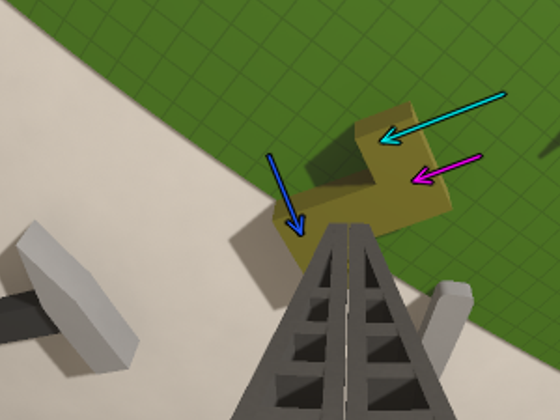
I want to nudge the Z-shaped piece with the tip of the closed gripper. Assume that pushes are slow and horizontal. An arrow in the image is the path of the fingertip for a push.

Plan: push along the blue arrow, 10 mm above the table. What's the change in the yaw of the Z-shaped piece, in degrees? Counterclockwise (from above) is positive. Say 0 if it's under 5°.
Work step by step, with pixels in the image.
The push goes from [269, 155] to [300, 233].
In the image, it goes mostly down.
The center of mass is at [361, 206].
The push's line passes left of the center of mass.
Pushing down, left of the center of mass, turns it counterclockwise.
Answer: 24
